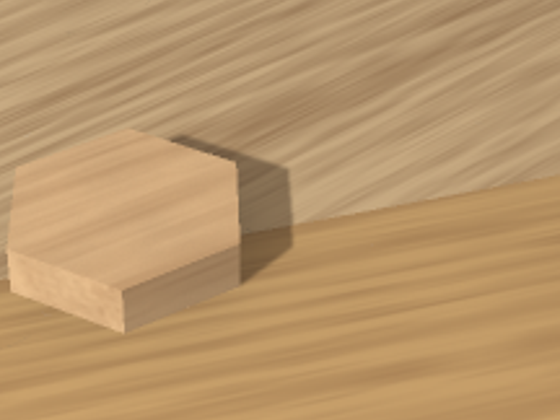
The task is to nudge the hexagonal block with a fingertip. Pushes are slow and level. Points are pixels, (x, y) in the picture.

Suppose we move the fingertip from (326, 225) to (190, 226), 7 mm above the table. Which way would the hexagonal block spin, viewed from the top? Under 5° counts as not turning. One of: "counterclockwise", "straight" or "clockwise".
straight
